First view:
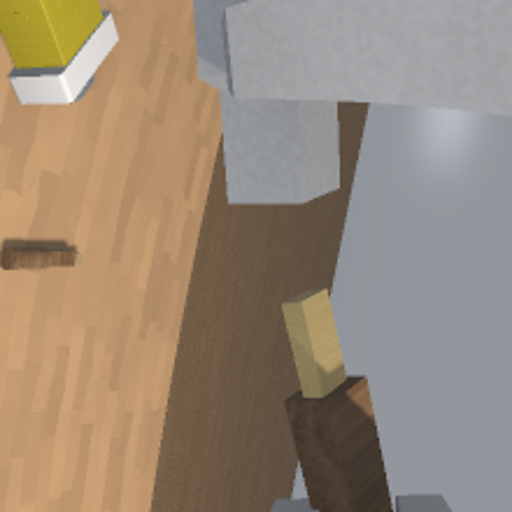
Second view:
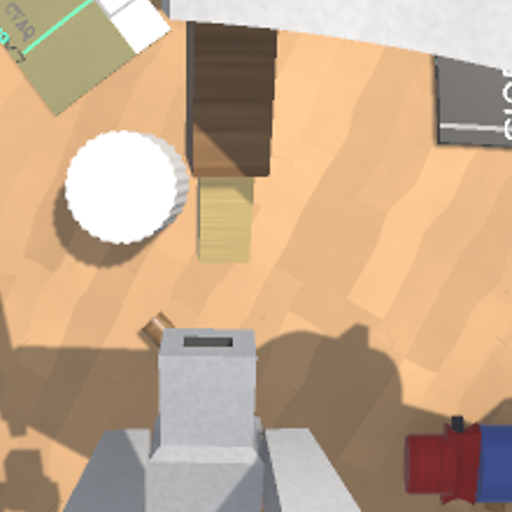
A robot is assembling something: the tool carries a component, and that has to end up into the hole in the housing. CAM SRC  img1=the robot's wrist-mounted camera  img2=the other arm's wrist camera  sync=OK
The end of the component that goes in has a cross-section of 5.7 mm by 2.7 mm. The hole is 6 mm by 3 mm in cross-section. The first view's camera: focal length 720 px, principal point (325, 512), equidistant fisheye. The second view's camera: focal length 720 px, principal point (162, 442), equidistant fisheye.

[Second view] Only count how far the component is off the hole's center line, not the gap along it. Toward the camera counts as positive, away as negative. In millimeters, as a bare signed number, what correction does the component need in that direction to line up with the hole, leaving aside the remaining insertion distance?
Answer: -2
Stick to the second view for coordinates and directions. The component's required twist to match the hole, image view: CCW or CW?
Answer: CW
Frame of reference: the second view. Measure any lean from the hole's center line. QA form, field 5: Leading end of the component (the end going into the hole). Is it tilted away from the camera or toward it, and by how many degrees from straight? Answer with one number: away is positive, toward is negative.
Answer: 11.2°
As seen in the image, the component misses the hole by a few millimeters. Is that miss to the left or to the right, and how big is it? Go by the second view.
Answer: To the right, 2 mm
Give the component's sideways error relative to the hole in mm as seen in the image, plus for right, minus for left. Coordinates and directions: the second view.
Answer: +2 mm
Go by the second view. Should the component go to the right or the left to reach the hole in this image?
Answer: The left
